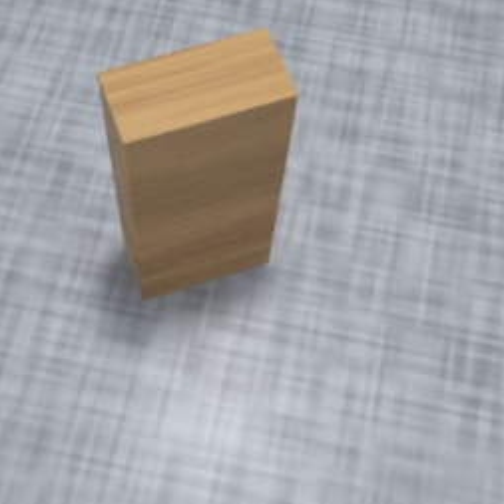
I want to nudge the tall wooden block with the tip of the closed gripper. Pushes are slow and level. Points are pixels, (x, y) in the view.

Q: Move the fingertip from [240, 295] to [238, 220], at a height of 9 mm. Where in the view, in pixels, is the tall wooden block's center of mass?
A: [196, 182]

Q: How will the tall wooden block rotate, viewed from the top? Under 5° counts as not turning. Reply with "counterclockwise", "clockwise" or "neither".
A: counterclockwise
